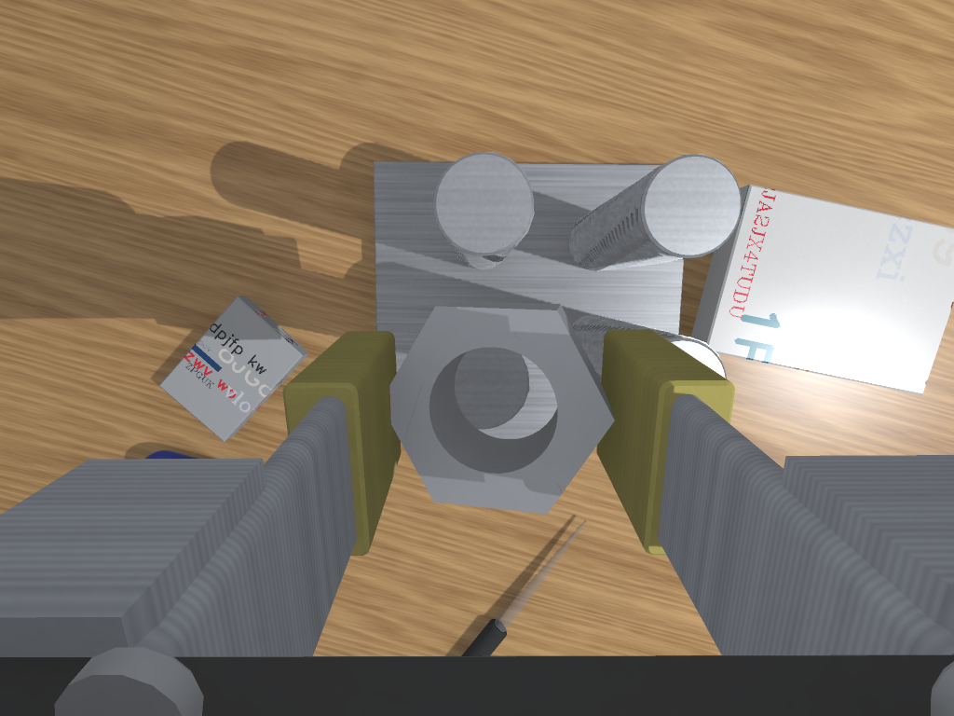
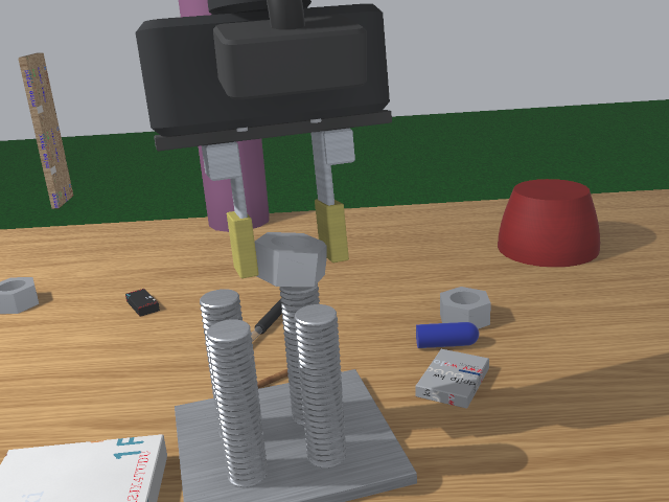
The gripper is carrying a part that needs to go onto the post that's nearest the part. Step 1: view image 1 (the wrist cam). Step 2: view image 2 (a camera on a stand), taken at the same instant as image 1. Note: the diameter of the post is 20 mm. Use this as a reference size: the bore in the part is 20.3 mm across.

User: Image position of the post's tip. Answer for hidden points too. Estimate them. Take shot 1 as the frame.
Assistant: (481, 383)
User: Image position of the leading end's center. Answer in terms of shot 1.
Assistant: (506, 387)
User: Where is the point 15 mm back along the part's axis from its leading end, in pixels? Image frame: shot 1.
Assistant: (493, 408)
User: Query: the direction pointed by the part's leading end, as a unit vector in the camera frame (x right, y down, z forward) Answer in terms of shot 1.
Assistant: [0.19, -0.16, 0.97]
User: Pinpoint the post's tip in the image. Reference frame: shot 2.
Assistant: (298, 283)
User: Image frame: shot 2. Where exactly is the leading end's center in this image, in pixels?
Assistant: (288, 275)
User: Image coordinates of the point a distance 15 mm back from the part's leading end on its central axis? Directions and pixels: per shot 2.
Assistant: (291, 246)
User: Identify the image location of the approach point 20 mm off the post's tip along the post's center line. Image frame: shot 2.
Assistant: (295, 246)
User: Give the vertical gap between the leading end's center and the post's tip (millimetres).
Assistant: 5.7 mm
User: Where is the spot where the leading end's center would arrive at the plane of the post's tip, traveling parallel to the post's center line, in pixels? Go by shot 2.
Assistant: (289, 285)
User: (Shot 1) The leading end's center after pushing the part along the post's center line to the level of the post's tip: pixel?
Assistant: (505, 381)
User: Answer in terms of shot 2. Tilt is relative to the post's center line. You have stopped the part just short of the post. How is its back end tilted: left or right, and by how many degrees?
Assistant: Right, 10°
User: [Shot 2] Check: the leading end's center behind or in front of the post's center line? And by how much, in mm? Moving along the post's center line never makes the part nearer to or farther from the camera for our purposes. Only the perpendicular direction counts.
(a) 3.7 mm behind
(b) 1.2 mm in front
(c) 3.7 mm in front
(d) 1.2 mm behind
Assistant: b
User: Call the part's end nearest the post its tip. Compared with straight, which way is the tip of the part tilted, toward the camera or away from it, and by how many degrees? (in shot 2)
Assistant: Toward the camera, 3°
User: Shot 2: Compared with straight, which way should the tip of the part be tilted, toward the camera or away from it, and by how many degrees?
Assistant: Away from the camera, 3°
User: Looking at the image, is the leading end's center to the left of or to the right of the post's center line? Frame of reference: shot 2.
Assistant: left
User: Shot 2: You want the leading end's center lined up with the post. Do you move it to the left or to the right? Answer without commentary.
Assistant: right
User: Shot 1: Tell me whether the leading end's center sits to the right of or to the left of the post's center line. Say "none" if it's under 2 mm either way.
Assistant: right
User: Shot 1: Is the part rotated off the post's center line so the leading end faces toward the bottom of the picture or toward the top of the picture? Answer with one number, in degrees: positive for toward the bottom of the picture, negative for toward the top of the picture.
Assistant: -1
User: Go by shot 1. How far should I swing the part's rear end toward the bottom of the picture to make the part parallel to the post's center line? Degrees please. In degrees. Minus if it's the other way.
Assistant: -1
